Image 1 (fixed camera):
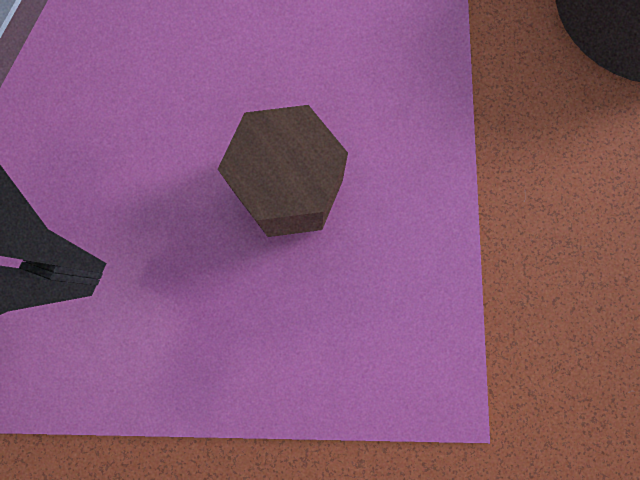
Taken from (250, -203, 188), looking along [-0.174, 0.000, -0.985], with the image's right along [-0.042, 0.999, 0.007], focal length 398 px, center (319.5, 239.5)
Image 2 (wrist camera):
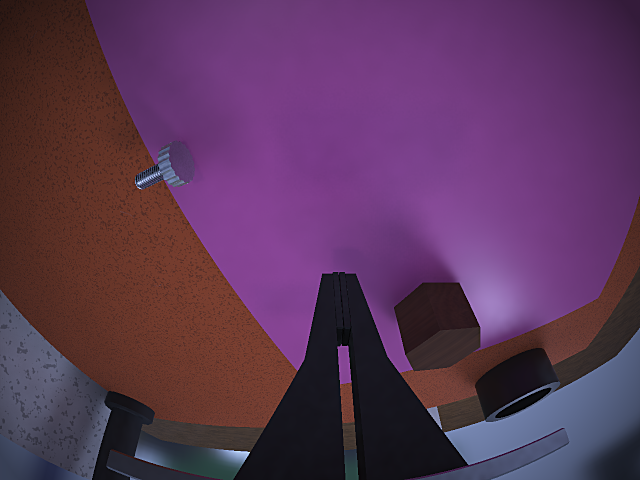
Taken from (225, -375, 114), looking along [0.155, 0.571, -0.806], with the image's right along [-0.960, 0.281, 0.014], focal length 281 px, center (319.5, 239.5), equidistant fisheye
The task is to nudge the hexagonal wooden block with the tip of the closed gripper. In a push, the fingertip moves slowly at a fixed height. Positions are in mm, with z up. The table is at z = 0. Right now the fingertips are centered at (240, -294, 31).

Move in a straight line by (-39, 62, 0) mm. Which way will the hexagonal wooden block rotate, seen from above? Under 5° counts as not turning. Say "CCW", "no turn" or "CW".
no turn

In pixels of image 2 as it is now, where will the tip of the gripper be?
(429, 338)

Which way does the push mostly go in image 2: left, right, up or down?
right

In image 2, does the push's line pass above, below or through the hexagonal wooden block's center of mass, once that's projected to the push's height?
Through it
